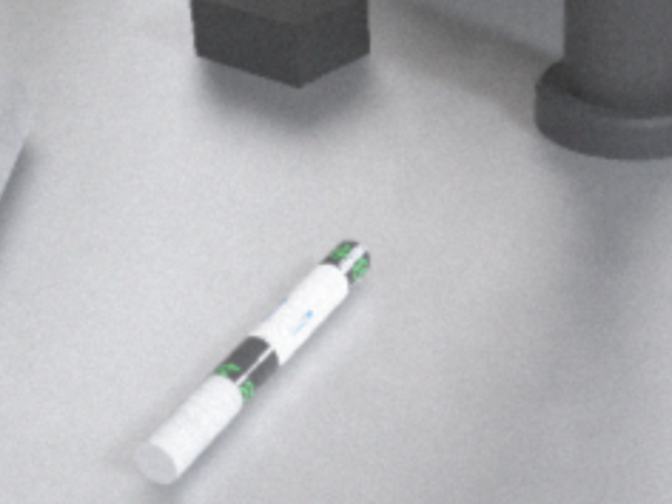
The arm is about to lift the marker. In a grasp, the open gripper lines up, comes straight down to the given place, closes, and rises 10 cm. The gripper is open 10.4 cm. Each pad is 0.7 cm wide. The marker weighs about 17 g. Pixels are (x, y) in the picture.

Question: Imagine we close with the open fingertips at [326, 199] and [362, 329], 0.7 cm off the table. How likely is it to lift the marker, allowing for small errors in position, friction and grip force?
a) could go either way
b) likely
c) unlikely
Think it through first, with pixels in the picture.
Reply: Way in: clear.
The fingers overlap it by 0.9 cm from their tips.
They meet a corner or a slope.
That's too steep for friction to hold.
Answer: c
